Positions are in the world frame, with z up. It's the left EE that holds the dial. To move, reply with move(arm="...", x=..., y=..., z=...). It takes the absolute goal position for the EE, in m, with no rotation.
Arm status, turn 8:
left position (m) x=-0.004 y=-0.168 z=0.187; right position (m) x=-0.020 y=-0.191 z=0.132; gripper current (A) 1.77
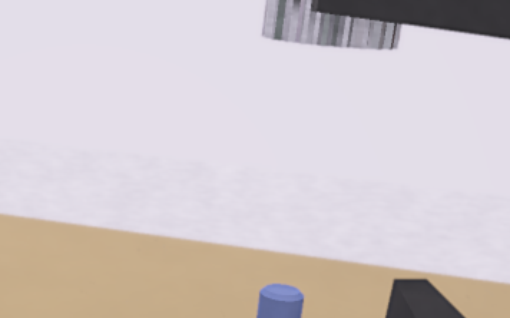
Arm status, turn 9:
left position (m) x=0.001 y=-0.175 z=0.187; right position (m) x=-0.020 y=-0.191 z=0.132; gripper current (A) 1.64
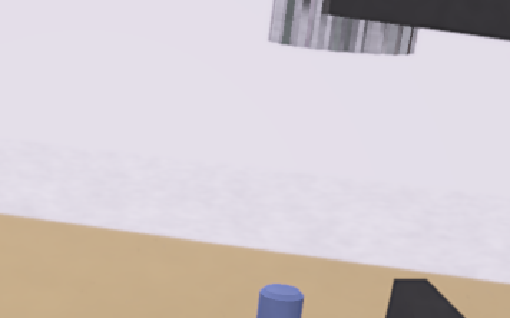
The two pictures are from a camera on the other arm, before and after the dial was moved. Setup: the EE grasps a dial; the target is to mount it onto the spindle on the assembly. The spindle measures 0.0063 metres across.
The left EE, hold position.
move(arm="left", x=0.001, y=-0.175, z=0.187)
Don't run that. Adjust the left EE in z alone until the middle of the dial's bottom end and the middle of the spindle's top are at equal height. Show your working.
Now at x=0.001 y=-0.175 z=0.187
Move by x=0.000 y=0.000 z=-0.034
x: 0.001 + 0.000 = 0.001
y: -0.175 + 0.000 = -0.175
z: 0.187 - 0.034 = 0.153
Answer: move(arm="left", x=0.001, y=-0.175, z=0.153)
